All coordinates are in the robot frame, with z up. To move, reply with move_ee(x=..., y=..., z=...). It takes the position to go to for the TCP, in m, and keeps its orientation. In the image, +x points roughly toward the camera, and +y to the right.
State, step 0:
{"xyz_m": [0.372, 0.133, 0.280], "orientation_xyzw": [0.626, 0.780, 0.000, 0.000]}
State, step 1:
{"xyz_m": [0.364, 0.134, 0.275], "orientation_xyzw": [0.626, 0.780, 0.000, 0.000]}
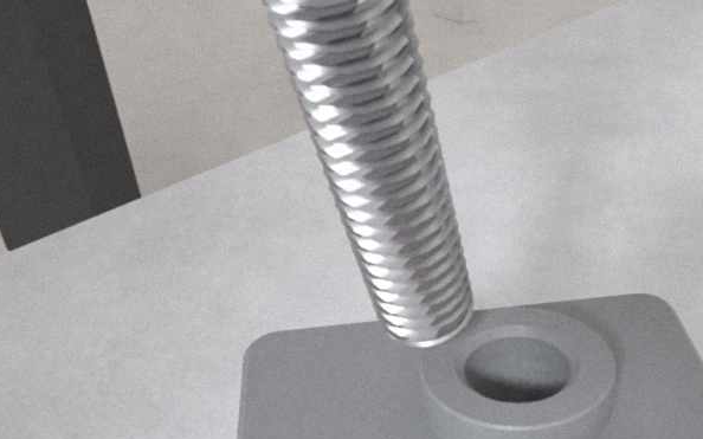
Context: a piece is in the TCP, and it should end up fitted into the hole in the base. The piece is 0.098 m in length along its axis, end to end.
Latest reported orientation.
[0.626, 0.780, 0.000, 0.000]
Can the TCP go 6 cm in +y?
move_ee(x=0.364, y=0.194, z=0.275)
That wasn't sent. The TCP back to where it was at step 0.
move_ee(x=0.372, y=0.133, z=0.280)
